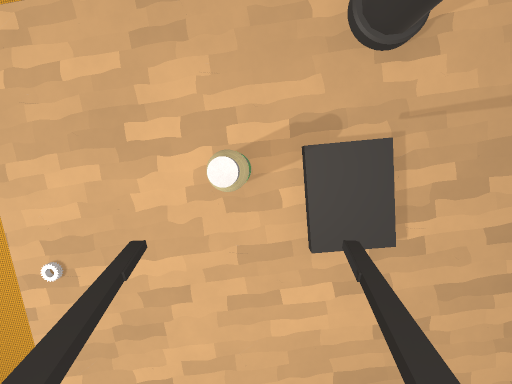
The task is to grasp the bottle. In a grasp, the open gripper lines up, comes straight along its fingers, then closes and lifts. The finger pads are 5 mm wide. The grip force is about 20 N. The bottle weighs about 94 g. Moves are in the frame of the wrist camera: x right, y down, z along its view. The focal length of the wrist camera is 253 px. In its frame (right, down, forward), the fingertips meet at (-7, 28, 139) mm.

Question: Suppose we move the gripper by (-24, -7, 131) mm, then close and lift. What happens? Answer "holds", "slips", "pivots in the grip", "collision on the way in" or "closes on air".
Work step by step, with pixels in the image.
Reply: Open fingertips: (177, 212) and (278, 211)
Their height above the table: 67 mm
Way in: clear.
Between the pads: nothing. They close 22 mm to the side of it.
Answer: closes on air
